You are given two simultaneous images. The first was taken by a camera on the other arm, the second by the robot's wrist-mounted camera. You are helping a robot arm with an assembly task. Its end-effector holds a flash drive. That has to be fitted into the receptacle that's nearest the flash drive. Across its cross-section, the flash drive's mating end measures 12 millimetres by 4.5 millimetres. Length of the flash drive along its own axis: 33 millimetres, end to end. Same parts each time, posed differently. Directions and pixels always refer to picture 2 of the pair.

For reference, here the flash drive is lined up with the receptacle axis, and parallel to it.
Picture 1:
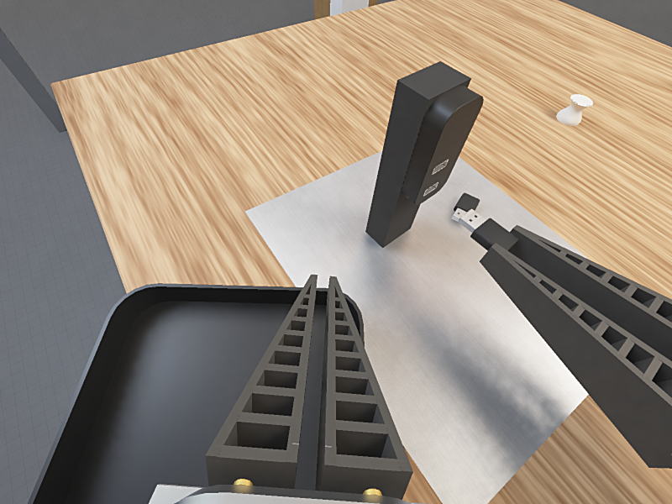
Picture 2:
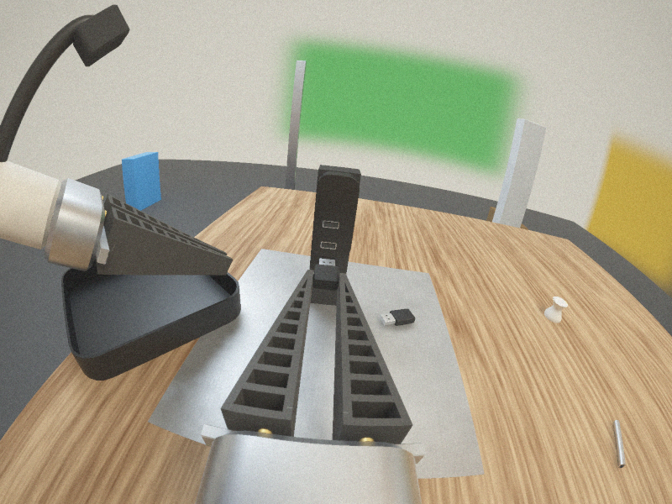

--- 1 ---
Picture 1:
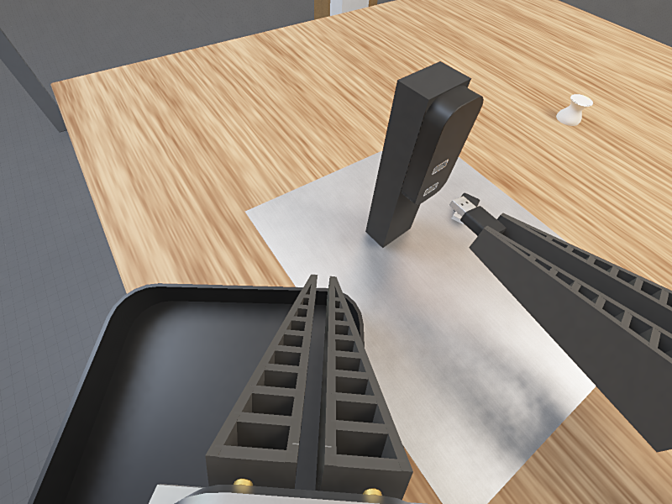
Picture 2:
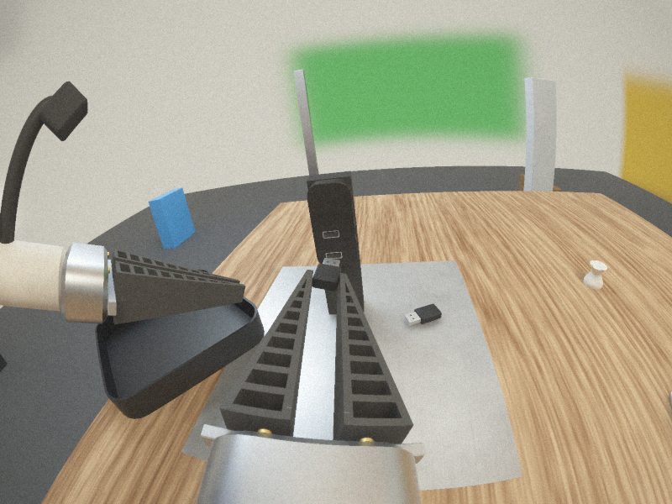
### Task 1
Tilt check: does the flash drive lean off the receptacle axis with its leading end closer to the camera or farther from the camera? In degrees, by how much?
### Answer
closer, 1 degree
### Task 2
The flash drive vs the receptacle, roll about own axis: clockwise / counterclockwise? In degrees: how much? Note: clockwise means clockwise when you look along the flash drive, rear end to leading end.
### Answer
clockwise, 14 degrees
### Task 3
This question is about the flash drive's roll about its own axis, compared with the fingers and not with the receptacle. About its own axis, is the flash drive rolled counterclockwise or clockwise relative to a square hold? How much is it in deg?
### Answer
0 degrees
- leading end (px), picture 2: (332, 261)
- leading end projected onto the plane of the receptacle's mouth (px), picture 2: (333, 250)
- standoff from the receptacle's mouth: 19.1 mm
